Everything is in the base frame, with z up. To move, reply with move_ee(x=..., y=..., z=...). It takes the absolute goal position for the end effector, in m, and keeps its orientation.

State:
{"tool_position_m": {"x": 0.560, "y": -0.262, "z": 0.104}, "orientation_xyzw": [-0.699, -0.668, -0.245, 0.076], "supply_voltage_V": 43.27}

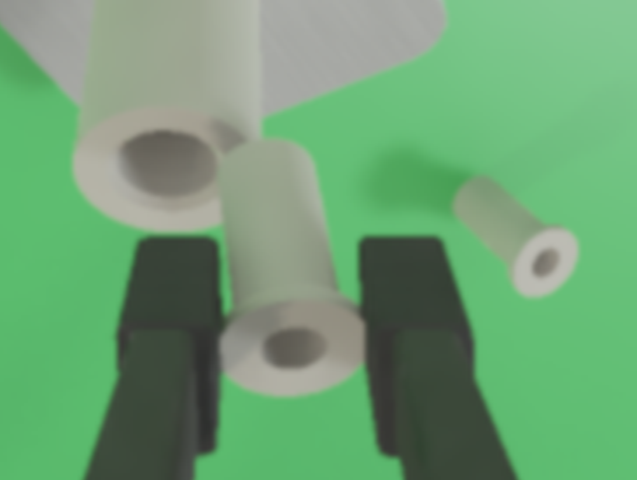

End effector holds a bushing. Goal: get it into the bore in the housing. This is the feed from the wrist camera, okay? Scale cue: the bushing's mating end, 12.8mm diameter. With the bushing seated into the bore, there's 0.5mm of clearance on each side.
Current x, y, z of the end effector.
{"x": 0.560, "y": -0.262, "z": 0.104}
